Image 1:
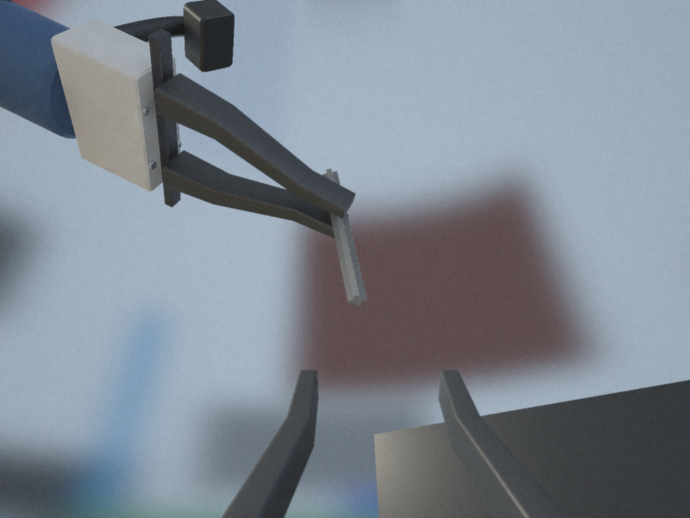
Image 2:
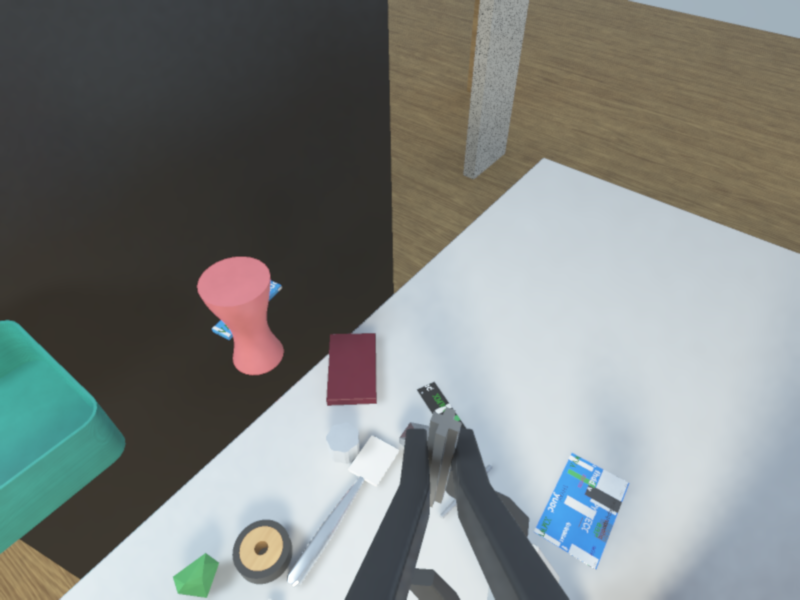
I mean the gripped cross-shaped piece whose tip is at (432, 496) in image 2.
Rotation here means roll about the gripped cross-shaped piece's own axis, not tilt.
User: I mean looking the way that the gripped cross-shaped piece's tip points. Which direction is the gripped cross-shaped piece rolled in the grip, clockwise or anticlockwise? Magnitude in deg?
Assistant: 23.3 deg clockwise
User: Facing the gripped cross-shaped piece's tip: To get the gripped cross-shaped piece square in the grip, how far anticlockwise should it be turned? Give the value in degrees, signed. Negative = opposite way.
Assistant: -23.3
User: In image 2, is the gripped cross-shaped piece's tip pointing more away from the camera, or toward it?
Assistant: Away
